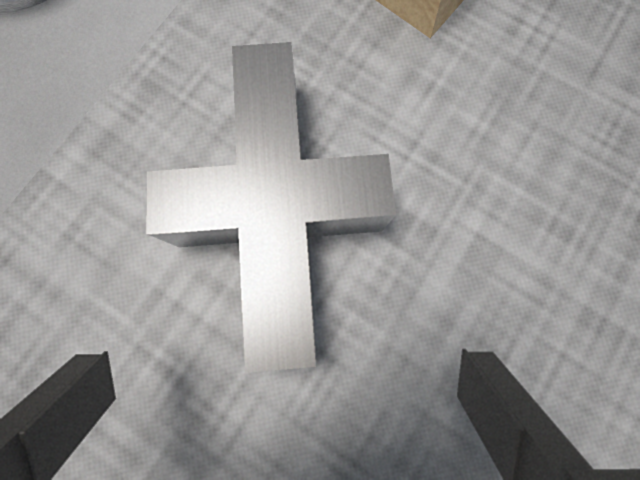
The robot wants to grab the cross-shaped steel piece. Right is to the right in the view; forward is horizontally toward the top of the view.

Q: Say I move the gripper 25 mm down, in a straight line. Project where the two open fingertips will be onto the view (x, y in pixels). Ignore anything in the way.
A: (150, 362) and (433, 360)

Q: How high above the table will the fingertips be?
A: 15 mm

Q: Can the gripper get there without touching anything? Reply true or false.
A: true
